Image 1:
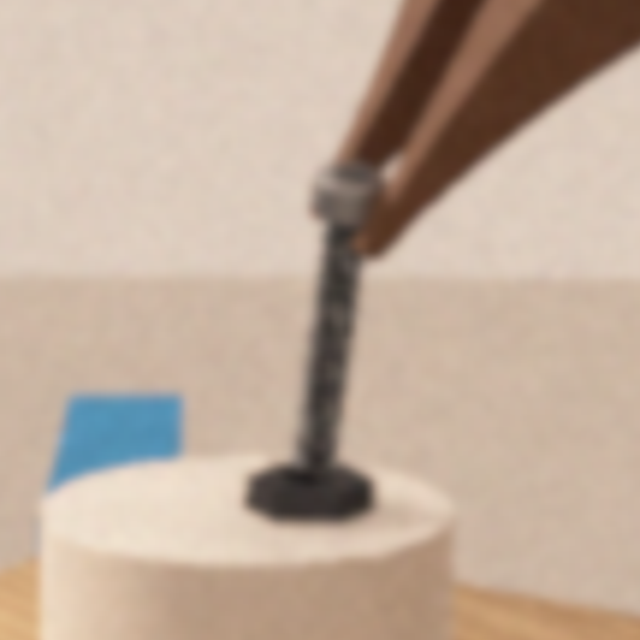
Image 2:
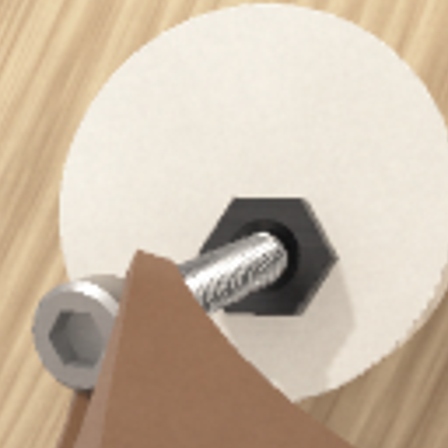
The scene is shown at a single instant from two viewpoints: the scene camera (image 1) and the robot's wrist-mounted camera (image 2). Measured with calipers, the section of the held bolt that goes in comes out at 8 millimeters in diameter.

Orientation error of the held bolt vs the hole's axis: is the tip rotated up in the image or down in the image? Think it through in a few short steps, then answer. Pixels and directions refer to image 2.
Tip at (263, 257)
50 mm back along its center line: (86, 336)
If it were straight, that would be at (140, 243)
The difference has a component of 91.5 px down in the image
At about 9.38 px/mm, that's 91.5 / 9.38 = 9.8 mm
Its tail end leans asin(9.8 / 50) = 11° that way, so its tip points up in the image
So: up
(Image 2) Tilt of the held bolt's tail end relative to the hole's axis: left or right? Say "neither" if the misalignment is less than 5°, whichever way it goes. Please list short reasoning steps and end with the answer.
Tip at (263, 257)
50 mm back along its center line: (86, 336)
If it were straight, that would be at (140, 243)
The difference has a component of 60.4 px left
At about 8.95 px/mm, that's 60.4 / 8.95 = 6.7 mm
Its tail end leans asin(6.7 / 50) = 8° that way, so its tip points right
So: left
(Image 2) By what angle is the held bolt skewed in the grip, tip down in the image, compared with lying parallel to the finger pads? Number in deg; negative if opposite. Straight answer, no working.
0
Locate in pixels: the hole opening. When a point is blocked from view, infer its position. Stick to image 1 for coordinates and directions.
(309, 475)
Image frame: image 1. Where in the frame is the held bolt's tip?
(313, 462)
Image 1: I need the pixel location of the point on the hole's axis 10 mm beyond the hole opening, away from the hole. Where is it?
(310, 416)
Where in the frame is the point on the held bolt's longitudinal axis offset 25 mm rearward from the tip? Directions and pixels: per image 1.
(332, 326)
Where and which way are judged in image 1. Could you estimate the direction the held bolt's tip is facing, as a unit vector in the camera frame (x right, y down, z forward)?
[-0.10, 0.89, 0.43]
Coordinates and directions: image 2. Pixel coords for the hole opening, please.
(262, 256)
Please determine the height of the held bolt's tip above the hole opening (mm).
2.1
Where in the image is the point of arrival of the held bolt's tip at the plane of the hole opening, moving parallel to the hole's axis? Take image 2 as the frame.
(266, 258)
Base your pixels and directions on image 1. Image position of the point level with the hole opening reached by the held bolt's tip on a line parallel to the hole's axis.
(313, 474)
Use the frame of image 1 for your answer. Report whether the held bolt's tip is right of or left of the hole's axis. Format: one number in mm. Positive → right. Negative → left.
+0.6
